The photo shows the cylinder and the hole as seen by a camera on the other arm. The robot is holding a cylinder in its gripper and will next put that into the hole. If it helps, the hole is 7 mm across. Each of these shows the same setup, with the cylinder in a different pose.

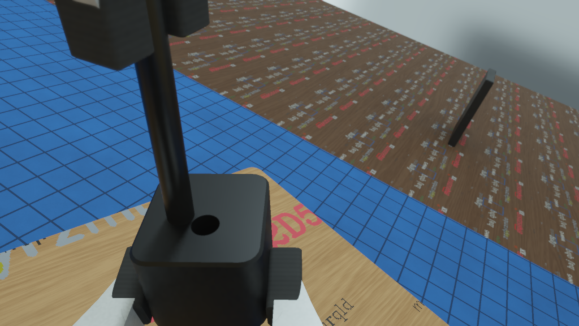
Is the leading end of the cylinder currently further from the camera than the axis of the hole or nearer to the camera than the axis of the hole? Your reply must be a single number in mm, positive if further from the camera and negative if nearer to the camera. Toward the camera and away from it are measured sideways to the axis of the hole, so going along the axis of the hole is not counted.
+5.0
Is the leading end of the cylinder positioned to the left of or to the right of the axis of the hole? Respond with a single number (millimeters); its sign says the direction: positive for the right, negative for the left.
-5.2
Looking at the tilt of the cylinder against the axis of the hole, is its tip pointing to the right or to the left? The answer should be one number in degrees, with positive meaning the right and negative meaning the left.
-3
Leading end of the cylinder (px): [180, 215]
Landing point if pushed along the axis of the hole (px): [181, 216]
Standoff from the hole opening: 0.4 mm

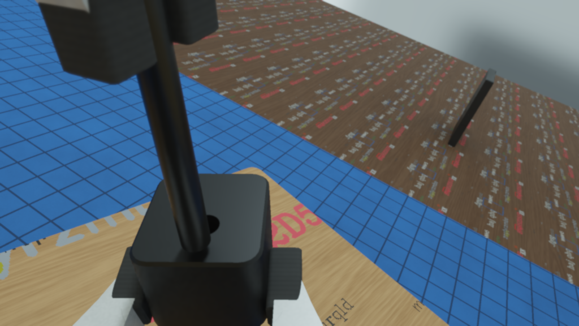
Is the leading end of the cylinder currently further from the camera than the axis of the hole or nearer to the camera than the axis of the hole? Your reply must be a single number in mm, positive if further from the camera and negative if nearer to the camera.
-6.4
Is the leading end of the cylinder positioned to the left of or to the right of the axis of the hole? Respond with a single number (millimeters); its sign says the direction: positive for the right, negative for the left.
-2.8
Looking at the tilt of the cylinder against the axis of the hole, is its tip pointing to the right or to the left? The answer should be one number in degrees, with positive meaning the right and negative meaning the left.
0
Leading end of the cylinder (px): [195, 240]
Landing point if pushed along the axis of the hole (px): [197, 246]
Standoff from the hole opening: 2.1 mm

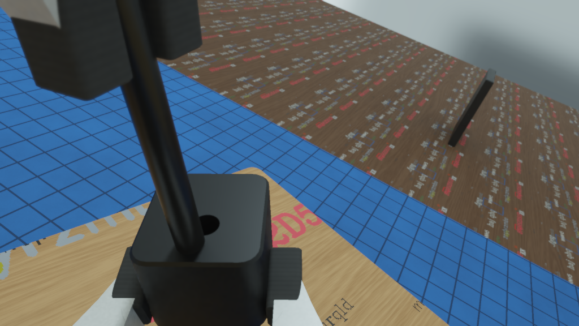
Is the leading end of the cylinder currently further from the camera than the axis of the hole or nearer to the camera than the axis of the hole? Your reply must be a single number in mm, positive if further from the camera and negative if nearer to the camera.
-4.8
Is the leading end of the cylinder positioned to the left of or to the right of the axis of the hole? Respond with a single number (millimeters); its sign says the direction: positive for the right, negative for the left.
-4.3
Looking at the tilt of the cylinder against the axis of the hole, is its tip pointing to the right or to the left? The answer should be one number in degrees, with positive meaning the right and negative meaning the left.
+2
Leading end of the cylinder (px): [190, 242]
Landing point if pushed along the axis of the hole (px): [190, 243]
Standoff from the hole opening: 0.3 mm
